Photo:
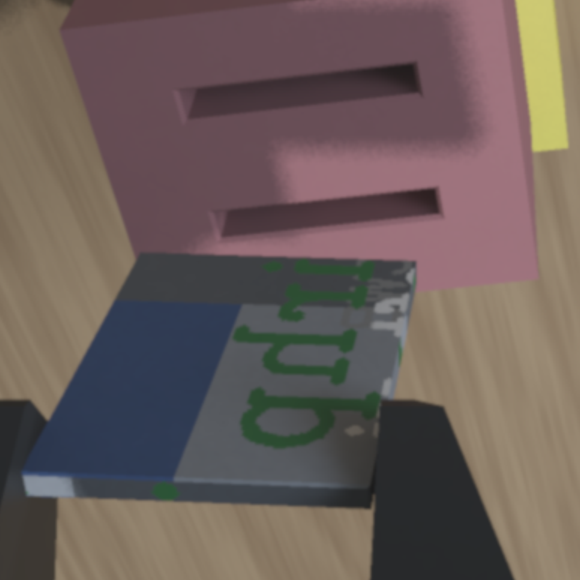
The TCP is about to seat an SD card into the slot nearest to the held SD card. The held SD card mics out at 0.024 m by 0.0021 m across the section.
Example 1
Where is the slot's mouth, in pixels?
x=298, y=93

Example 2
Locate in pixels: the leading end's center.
x=279, y=265

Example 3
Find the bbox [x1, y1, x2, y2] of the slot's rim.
[177, 65, 418, 121]

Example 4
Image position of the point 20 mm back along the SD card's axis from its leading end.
x=231, y=394

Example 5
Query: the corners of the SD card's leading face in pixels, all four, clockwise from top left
x=141, y=251, x=416, y=259, x=417, y=280, x=143, y=272

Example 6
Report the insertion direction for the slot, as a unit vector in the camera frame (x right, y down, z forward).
[0.00, -0.61, 0.79]

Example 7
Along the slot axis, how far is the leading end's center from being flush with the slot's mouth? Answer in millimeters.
35.4 mm

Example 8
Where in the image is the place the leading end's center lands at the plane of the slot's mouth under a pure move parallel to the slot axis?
x=316, y=73

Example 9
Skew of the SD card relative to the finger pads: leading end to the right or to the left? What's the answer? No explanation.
Right

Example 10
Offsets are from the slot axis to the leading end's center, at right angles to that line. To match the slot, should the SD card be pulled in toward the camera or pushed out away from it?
Pushed out

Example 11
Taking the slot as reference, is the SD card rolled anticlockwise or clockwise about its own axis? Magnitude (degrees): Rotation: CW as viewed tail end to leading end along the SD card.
7.4 degrees clockwise

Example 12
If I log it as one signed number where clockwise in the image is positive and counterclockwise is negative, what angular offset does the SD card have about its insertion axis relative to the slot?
7.4°

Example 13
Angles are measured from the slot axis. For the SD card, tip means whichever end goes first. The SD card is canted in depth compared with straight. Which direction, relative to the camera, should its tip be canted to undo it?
Toward the camera

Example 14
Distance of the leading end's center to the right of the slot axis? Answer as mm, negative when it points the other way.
1.5
